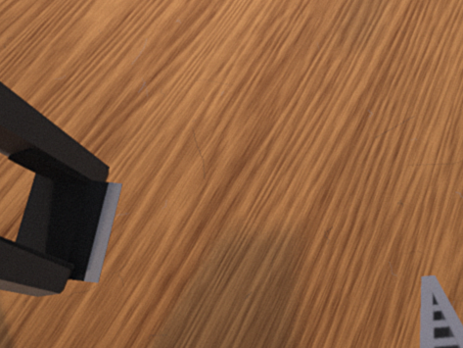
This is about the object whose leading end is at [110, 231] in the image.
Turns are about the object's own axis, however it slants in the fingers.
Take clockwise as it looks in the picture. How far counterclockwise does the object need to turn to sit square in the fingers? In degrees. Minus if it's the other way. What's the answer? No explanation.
-17
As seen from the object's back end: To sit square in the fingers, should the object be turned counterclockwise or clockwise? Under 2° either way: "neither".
counterclockwise
